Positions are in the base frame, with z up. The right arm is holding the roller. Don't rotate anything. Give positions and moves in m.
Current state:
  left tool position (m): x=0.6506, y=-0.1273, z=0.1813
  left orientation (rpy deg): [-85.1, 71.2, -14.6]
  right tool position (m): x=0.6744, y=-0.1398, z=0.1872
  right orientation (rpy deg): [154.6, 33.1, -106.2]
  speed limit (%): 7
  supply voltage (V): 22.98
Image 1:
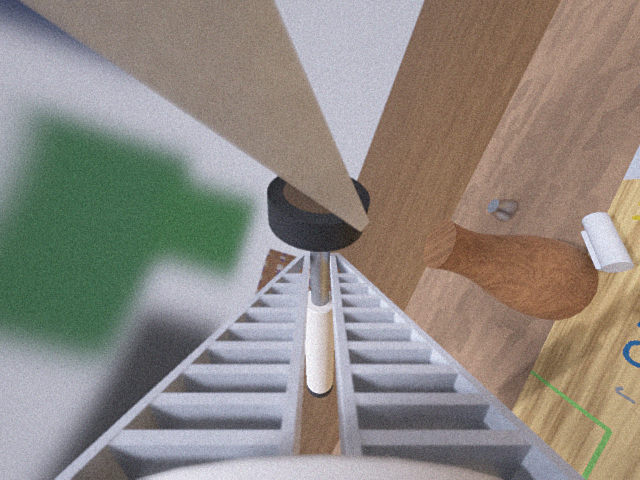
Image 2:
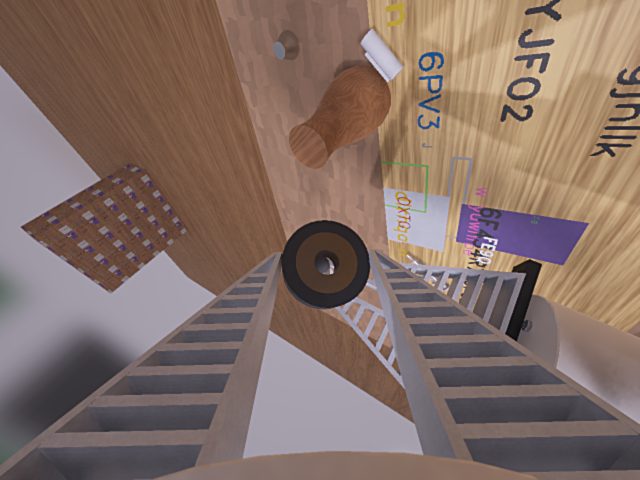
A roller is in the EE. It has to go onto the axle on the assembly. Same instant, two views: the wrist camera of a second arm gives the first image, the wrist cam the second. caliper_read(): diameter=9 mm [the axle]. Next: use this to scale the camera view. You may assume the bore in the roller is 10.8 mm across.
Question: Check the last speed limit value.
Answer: 7%
